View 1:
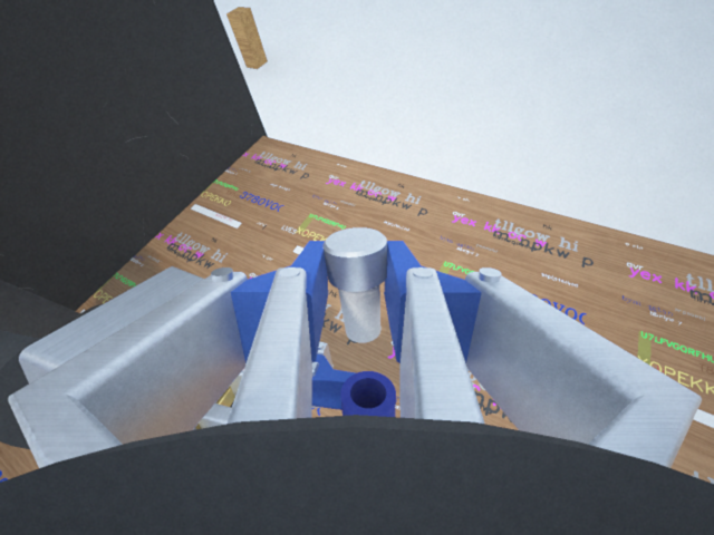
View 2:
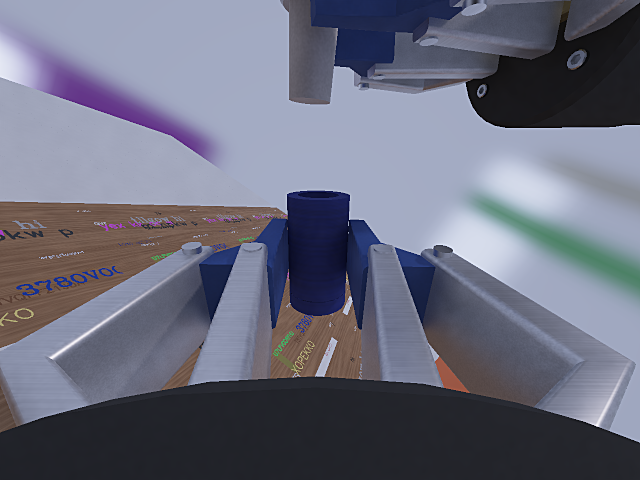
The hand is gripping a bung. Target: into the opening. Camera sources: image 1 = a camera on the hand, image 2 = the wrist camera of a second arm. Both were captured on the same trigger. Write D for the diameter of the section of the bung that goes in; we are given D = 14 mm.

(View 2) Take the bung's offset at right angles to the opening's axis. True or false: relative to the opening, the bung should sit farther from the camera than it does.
True
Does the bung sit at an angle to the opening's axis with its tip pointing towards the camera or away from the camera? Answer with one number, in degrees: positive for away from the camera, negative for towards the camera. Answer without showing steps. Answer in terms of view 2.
2
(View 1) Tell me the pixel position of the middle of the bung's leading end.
(363, 330)
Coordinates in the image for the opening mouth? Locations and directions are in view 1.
(368, 392)
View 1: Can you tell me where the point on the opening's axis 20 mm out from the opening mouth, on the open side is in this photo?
(367, 355)
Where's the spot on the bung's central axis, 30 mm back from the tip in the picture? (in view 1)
(356, 259)
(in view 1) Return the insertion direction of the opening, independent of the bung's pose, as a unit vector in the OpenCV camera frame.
[0.03, 0.89, 0.46]
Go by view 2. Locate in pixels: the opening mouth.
(318, 194)
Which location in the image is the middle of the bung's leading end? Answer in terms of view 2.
(309, 101)
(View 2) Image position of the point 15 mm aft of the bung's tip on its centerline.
(312, 43)
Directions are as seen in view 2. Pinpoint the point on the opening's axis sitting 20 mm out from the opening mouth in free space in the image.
(318, 134)
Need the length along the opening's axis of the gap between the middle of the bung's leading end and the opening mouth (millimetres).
29.4 mm
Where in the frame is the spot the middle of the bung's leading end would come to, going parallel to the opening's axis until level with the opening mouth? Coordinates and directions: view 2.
(309, 195)
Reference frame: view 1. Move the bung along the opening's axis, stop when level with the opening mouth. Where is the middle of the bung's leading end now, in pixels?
(364, 385)
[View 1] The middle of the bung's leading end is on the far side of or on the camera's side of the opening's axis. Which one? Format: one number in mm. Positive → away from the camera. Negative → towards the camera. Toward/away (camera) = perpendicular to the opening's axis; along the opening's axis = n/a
3.4
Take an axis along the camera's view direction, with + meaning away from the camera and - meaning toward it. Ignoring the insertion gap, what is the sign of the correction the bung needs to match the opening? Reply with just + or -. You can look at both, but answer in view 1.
-
